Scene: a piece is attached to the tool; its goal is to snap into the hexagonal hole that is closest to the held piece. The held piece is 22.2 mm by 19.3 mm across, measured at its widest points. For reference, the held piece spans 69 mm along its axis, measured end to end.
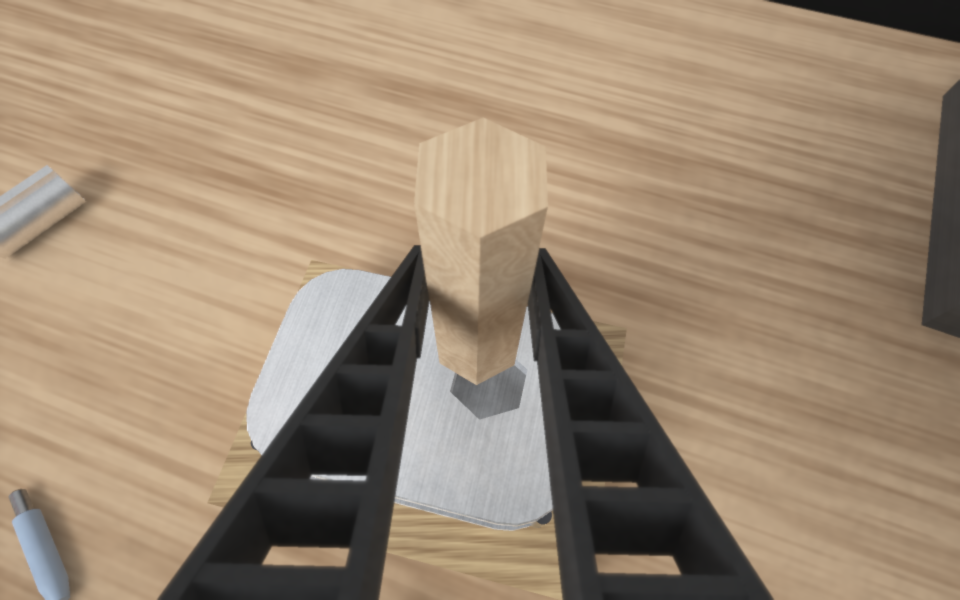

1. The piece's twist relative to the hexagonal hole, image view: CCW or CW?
CCW
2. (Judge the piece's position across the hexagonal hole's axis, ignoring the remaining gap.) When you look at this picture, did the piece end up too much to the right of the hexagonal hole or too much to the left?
left
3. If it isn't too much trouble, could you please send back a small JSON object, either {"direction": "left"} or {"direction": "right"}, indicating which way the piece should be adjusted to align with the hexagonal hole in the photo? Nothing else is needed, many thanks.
{"direction": "right"}
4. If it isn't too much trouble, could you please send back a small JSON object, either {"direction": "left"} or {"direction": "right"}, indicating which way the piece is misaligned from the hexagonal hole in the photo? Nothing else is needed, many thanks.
{"direction": "left"}
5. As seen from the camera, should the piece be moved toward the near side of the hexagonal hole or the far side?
near
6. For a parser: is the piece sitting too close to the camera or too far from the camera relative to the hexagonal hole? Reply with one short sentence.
It is too far from the camera.
